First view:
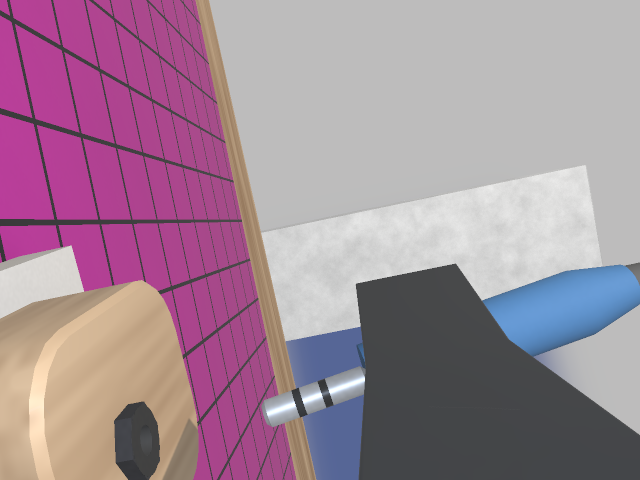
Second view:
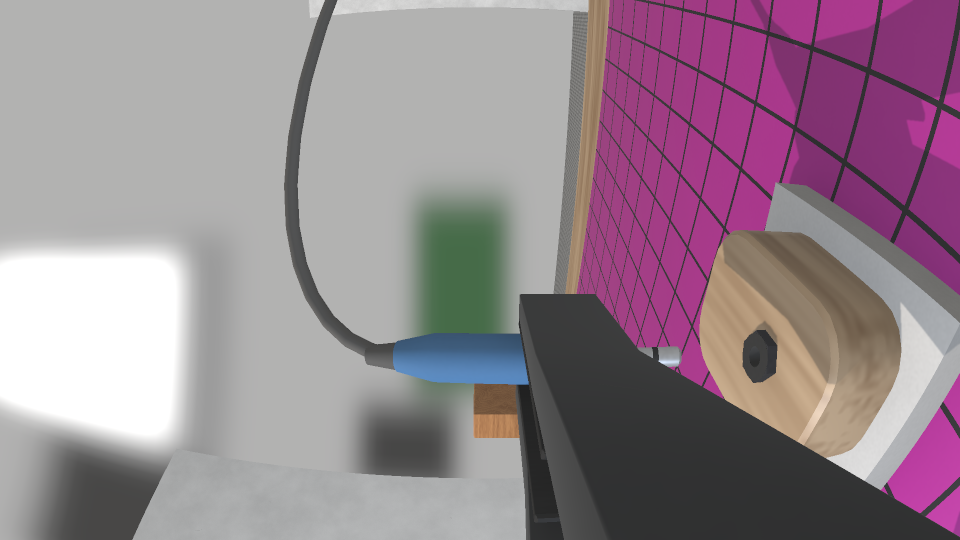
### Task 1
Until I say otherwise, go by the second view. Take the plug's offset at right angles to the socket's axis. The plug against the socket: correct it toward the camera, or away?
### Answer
toward the camera
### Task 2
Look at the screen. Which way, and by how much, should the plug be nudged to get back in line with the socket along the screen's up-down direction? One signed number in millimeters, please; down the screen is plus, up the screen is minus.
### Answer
+1.0 mm
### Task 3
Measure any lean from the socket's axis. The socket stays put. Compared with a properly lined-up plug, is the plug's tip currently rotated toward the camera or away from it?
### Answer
The tip is rotated 10° toward the camera.
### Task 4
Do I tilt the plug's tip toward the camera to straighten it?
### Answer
No.
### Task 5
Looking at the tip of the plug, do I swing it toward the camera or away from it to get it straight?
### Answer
Away
